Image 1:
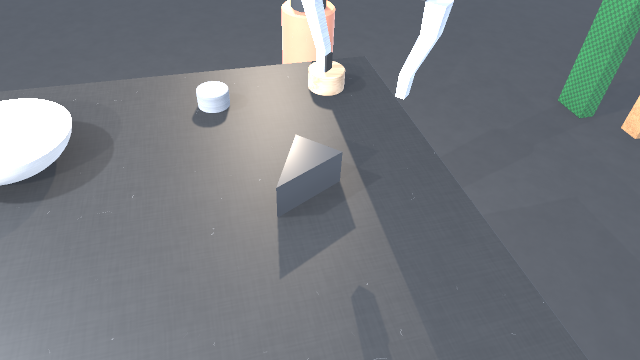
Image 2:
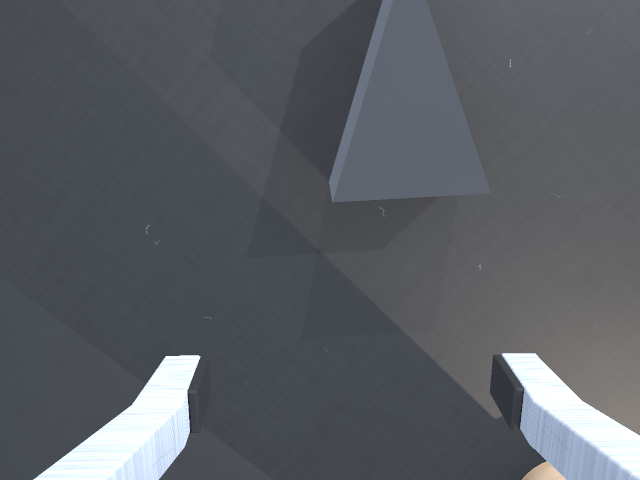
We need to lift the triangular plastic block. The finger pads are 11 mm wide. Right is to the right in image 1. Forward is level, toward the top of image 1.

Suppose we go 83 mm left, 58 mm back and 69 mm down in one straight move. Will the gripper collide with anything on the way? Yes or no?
No
